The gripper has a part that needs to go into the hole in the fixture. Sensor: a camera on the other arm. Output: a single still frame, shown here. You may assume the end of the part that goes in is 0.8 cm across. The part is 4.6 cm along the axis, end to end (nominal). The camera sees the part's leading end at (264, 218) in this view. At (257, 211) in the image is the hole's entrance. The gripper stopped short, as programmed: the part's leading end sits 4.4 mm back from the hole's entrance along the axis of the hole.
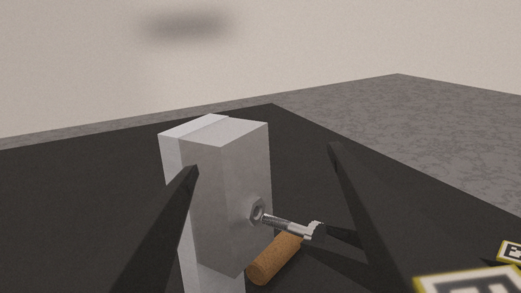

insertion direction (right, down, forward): [-0.83, -0.15, 0.54]
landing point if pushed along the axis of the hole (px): (259, 216)
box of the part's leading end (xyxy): [260, 213, 267, 223]
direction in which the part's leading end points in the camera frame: [-0.75, -0.13, 0.65]
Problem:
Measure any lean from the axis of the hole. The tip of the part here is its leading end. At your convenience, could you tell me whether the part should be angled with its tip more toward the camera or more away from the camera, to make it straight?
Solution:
Toward
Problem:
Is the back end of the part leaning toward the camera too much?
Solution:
Yes
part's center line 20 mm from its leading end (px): (286, 225)
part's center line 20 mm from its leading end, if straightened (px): (288, 225)
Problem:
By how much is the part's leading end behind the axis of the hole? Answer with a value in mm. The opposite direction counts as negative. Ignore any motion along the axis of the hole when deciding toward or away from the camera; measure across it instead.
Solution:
3.9
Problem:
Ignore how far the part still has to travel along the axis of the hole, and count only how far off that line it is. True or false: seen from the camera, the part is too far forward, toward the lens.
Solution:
False
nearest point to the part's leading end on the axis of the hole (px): (262, 213)
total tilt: 8°
